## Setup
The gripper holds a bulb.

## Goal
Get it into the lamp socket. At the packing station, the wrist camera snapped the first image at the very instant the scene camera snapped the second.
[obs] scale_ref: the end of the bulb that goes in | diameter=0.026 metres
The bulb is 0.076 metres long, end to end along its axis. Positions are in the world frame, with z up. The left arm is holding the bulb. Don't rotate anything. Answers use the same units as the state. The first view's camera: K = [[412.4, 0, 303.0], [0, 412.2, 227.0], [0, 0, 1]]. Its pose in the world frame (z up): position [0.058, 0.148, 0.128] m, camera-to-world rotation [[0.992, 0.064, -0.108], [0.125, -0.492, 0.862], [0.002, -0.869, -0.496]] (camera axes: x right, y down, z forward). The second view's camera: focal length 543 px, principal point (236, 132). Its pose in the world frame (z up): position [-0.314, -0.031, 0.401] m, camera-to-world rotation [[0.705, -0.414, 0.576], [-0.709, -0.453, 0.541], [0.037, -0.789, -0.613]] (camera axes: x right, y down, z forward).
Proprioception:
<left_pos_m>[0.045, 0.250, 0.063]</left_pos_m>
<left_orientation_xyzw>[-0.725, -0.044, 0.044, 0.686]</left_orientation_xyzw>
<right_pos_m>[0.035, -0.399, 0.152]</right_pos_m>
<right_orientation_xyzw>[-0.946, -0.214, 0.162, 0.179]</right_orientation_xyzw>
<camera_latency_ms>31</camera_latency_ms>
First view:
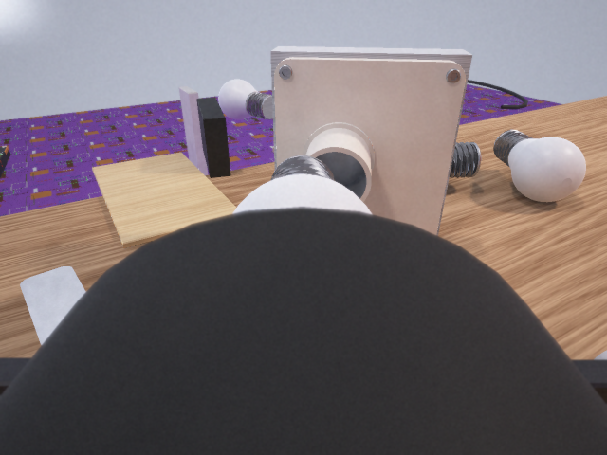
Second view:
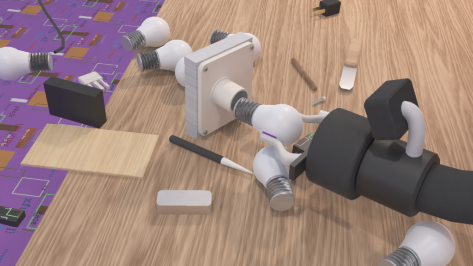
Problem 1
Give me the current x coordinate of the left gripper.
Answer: 0.045
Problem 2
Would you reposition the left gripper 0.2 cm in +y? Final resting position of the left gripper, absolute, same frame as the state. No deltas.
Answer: [0.045, 0.252, 0.063]
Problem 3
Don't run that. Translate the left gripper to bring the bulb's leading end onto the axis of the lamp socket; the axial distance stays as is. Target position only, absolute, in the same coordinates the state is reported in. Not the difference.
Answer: [0.057, 0.250, 0.060]
